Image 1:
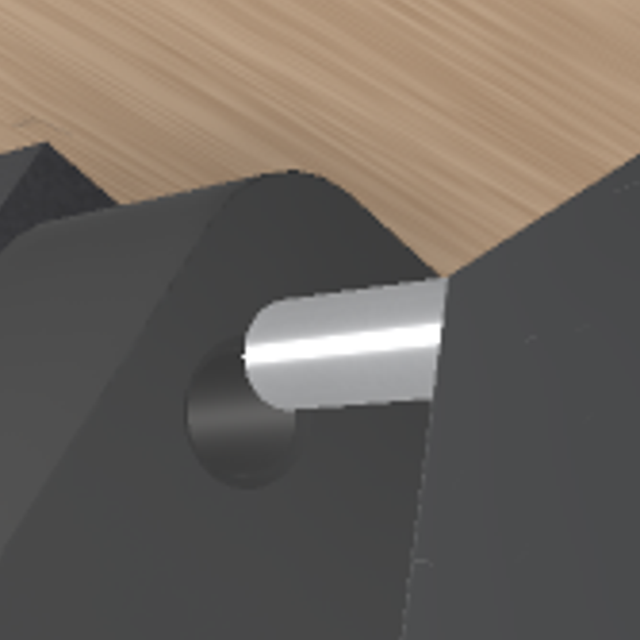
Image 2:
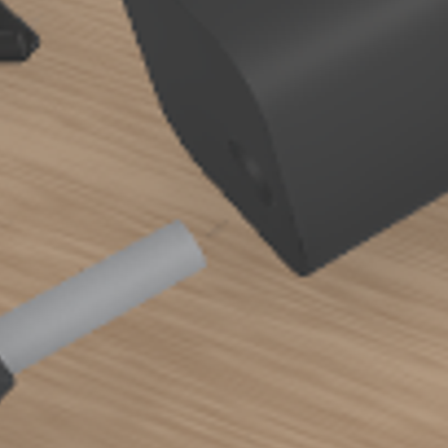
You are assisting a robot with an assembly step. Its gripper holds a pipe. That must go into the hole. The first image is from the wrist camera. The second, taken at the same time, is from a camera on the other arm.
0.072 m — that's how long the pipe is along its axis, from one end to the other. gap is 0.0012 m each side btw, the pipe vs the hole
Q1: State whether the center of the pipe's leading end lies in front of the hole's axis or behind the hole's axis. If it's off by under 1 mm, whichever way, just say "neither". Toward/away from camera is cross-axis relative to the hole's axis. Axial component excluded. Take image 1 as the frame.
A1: In front
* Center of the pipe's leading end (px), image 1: [289, 354]
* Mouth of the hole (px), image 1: [249, 411]
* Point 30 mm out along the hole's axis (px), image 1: [449, 392]
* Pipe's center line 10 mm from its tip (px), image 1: [360, 346]
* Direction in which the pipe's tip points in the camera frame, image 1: [-0.70, 0.20, 0.68]
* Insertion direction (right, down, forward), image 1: [-0.68, 0.21, 0.70]
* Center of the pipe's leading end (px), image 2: [191, 243]
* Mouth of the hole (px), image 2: [251, 173]
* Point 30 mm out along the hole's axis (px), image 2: [91, 262]
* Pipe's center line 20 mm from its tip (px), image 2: [80, 305]
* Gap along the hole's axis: 15.6 mm
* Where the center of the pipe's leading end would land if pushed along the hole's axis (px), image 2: [273, 196]
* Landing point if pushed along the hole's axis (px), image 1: [191, 366]
